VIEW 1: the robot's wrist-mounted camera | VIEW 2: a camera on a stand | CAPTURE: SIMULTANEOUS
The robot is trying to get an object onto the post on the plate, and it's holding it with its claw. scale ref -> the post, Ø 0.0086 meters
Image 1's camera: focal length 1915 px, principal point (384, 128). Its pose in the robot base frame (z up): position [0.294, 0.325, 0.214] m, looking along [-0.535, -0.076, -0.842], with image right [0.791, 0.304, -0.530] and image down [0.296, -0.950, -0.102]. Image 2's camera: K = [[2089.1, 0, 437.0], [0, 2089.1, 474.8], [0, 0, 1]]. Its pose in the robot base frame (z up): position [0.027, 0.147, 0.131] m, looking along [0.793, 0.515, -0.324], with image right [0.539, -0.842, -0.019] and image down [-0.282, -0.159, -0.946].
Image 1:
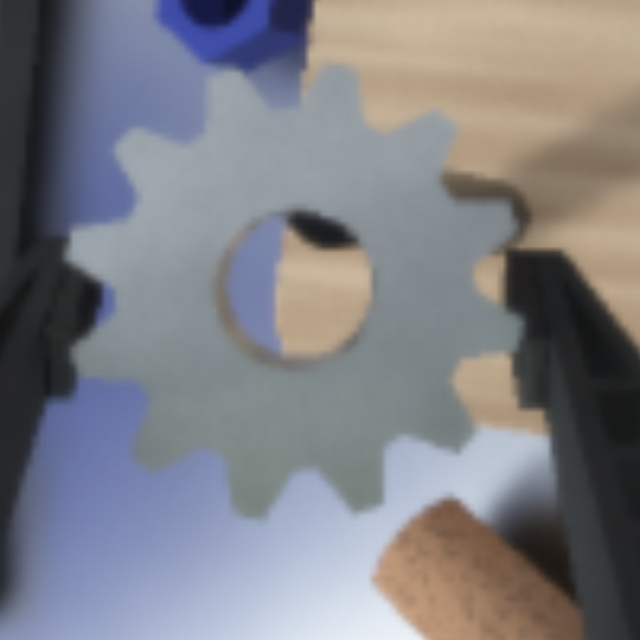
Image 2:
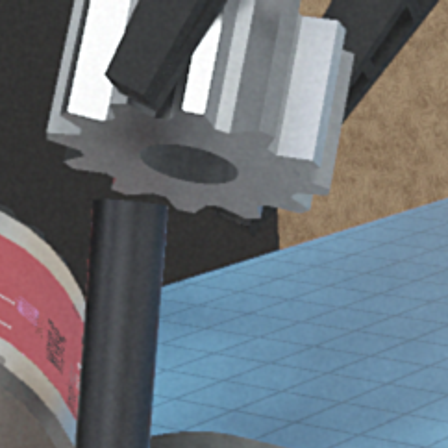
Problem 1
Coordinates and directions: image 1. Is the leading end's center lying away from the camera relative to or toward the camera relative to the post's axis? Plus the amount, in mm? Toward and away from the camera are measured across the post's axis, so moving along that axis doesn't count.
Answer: away, 0.7 mm

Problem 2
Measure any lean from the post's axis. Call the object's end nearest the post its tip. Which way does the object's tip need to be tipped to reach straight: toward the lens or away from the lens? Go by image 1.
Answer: Toward the lens, by 17°.

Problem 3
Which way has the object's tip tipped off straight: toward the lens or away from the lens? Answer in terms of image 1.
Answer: Away from the lens, by 17°.

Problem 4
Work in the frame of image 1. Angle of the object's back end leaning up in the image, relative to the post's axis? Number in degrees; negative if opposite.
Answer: 0
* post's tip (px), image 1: (330, 196)
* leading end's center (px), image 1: (300, 284)
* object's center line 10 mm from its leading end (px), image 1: (297, 287)
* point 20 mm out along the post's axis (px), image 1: (250, 186)
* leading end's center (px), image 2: (189, 164)
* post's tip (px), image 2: (130, 203)
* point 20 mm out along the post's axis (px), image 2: (143, 29)
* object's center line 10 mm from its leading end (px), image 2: (204, 83)
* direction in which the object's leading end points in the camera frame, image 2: [-0.16, 0.96, -0.23]
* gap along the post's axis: 4.8 mm
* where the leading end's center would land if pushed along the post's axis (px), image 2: (185, 206)
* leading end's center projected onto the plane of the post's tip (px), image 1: (318, 284)
